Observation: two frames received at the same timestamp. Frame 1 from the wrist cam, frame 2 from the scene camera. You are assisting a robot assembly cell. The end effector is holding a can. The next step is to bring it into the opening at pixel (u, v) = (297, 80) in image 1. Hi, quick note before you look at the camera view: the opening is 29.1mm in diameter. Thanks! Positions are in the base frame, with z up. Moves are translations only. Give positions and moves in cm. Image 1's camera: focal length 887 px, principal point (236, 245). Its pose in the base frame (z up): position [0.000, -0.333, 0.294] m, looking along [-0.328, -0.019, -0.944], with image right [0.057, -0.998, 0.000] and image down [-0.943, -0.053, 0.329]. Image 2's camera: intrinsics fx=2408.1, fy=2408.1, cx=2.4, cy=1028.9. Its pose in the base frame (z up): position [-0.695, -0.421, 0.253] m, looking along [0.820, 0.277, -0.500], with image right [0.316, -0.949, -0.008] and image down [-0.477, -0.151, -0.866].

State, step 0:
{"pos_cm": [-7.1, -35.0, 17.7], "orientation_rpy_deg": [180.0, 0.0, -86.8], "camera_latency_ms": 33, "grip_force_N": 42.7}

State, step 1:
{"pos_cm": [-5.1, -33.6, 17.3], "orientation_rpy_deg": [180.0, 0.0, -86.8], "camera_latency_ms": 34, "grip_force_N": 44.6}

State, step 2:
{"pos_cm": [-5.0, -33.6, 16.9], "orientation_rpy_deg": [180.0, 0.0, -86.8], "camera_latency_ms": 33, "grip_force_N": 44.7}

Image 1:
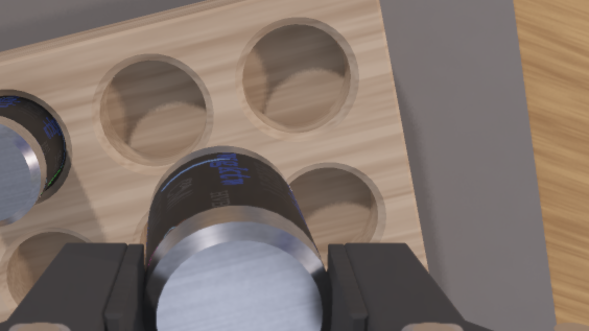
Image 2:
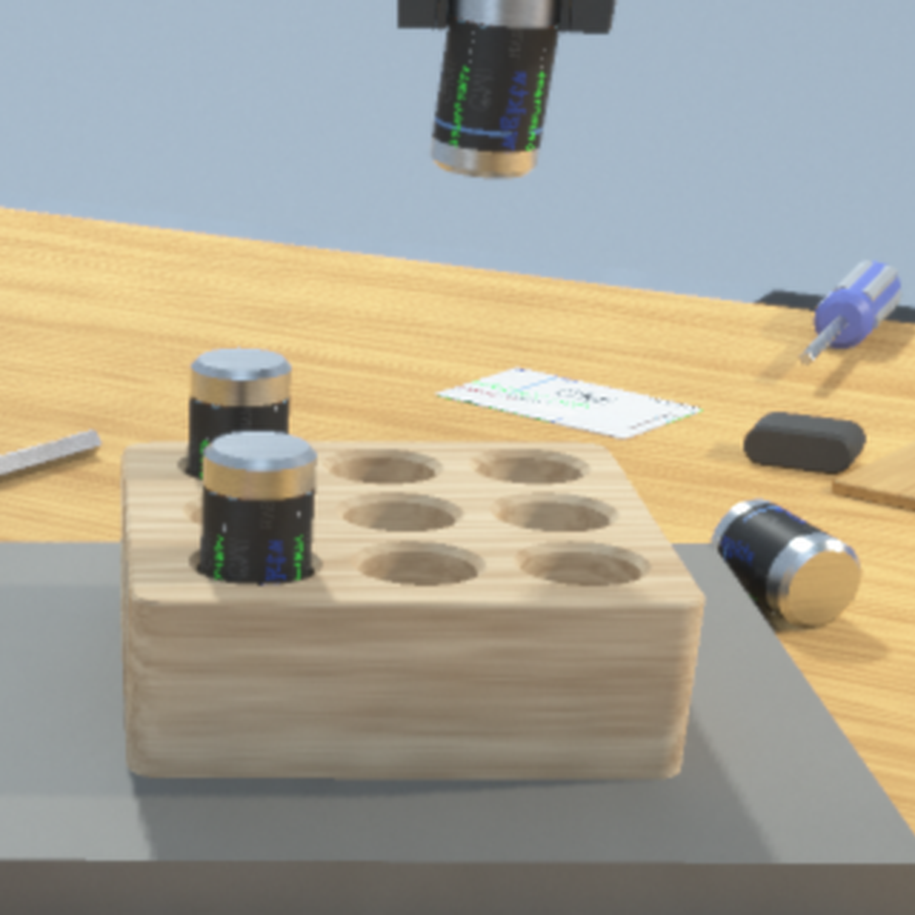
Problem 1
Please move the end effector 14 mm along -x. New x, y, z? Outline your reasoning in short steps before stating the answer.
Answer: Now at [-5.0, -33.6, 16.9]
Move by [-1.4, 0.0, 0.0]
x: -5.0 - 1.4 = -6.4
y: -33.6 + 0.0 = -33.6
z: 16.9 + 0.0 = 16.9
=> [-6.4, -33.6, 16.9]
